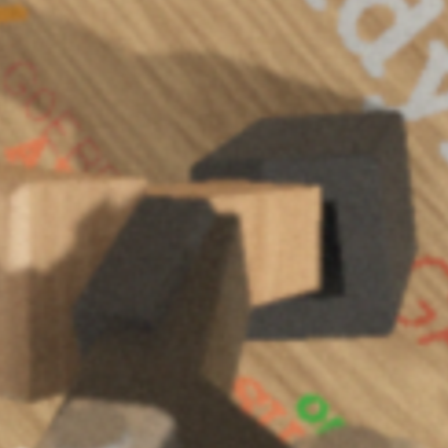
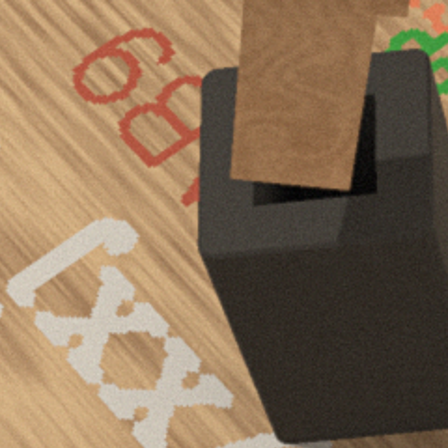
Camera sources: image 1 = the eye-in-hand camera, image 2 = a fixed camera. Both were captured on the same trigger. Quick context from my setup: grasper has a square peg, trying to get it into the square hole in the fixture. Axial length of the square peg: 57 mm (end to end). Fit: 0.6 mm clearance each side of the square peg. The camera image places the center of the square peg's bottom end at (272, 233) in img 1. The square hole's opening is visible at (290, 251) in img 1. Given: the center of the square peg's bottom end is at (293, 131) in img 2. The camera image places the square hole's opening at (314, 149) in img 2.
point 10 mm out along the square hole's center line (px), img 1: (275, 273)
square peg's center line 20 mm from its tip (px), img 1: (185, 247)
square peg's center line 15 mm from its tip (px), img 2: (301, 61)
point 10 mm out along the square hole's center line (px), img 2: (295, 92)
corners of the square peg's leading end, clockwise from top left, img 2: (238, 73), (355, 85), (349, 189), (230, 178)
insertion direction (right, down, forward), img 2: [0.07, 0.48, 0.87]
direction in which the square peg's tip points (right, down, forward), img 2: [-0.19, 0.33, 0.92]
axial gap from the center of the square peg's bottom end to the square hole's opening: 10.0 mm
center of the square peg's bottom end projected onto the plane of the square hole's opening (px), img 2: (312, 188)
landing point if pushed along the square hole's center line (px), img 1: (288, 214)
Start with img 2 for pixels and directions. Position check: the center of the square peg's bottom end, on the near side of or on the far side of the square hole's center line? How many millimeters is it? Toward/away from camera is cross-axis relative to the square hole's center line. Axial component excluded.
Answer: 4.8 mm to the near side
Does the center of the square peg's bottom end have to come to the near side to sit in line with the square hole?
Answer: no
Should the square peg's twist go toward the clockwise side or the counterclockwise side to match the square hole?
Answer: counterclockwise
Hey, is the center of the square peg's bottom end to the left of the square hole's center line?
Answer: yes
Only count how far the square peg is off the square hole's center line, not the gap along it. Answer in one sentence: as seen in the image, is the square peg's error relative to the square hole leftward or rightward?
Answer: Its error is leftward.
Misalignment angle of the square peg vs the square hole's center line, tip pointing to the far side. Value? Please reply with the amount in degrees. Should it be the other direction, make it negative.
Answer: +14
